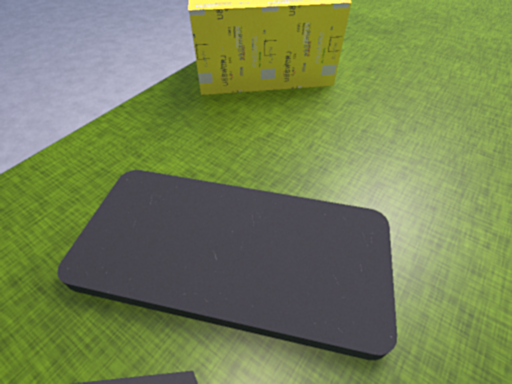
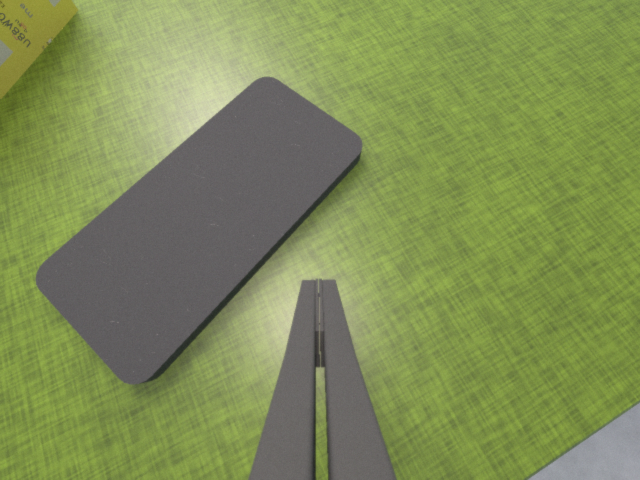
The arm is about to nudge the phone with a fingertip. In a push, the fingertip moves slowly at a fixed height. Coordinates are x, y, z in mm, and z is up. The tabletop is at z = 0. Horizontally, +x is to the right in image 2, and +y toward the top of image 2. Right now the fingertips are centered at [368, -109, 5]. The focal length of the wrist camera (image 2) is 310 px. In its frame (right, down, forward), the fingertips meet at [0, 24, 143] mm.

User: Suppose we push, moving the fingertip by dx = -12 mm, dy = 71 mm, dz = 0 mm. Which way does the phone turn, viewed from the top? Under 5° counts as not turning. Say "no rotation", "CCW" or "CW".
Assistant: CCW
